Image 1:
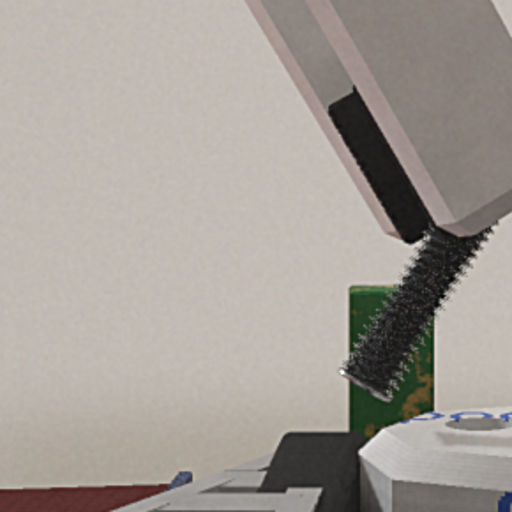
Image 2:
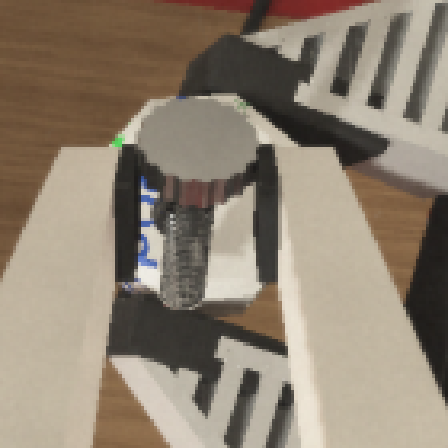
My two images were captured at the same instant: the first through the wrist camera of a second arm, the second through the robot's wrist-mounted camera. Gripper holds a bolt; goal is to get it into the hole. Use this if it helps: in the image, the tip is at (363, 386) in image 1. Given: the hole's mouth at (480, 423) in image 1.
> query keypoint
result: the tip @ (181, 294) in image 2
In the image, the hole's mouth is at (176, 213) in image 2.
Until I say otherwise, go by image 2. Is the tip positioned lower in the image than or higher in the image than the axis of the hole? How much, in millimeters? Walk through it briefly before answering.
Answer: Tip at (181, 294), hole at (176, 213)
Gap along the axis ≈ 4.2 mm
Pushed straight in, it lands at (180, 298)
Its miss has a component of 85.4 px down in the image
Scale that way ≈ 7.38 px/mm
Offset = 85.4 / 7.38 = 11.6 mm
=> 11.6 mm lower
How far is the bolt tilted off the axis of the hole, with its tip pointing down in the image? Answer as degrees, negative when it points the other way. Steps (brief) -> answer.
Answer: Tip at (181, 294)
20 mm back along its center line: (193, 187)
If it were straight, that would be at (187, 271)
The difference has a component of 88.7 px up in the image
At about 8.35 px/mm, that's 88.7 / 8.35 = 10.6 mm
Its tail end leans asin(10.6 / 20) = 32° that way, so its tip points down in the image
=> 32
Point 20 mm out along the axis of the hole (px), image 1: (480, 218)
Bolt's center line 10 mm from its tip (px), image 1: (419, 295)
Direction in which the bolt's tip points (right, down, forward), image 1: [-0.52, 0.85, -0.12]
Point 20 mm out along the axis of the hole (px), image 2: (181, 182)
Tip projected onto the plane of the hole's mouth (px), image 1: (363, 431)
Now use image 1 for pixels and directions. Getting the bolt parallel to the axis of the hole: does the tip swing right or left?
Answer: Right
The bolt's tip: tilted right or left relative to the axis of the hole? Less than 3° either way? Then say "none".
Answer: Left
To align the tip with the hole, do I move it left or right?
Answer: Right
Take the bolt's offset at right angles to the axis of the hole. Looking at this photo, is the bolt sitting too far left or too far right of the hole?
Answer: It's sitting too far left.
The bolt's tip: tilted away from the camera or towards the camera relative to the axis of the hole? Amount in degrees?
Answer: 5° towards
